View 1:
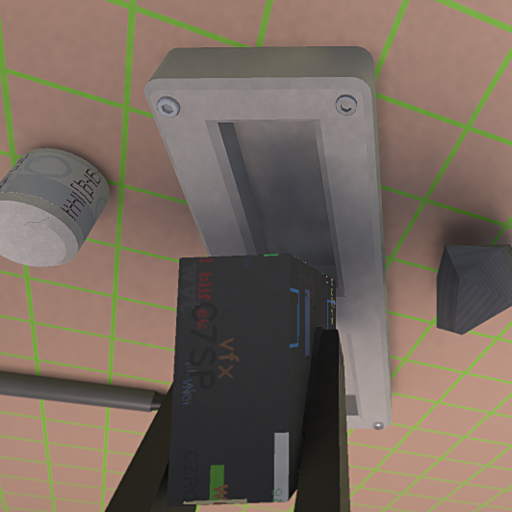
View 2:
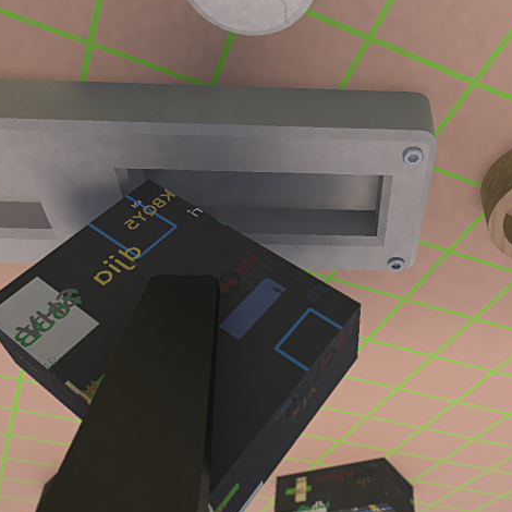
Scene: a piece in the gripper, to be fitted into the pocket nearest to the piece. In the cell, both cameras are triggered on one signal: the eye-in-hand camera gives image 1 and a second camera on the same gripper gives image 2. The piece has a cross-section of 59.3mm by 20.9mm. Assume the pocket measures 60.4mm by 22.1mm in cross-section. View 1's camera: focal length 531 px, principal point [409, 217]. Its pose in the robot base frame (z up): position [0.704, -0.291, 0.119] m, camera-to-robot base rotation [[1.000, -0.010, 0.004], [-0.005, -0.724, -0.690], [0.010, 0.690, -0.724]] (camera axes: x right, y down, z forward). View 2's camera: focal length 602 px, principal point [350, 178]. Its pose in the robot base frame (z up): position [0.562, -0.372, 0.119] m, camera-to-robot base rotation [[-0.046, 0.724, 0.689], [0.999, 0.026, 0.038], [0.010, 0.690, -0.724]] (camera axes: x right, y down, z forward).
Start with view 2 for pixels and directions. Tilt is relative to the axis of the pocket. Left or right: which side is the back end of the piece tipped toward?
Left

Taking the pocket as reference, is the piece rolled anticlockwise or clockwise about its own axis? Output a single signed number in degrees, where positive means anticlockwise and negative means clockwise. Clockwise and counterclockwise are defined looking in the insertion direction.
1

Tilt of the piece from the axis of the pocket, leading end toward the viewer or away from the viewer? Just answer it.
toward

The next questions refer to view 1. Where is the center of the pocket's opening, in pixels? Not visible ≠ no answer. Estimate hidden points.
[285, 222]

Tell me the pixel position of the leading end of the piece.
[275, 271]

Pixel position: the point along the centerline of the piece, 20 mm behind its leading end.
[273, 356]

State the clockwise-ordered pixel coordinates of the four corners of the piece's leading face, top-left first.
[179, 257], [290, 253], [335, 280], [265, 283]

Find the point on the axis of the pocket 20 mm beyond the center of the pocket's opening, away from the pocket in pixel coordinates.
[272, 280]

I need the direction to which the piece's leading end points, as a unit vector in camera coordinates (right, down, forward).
[-0.04, -0.98, 0.20]

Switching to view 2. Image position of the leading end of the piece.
[250, 265]

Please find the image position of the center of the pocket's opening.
[258, 210]

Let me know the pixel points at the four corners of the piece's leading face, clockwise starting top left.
[148, 178], [361, 303], [357, 357], [166, 237]

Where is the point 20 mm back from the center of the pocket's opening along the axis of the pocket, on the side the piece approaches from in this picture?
[248, 275]

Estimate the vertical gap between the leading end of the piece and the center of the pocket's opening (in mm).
17.2

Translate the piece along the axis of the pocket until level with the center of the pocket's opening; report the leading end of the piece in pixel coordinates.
[257, 210]

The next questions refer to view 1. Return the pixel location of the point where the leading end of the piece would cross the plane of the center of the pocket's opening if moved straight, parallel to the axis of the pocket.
[286, 222]
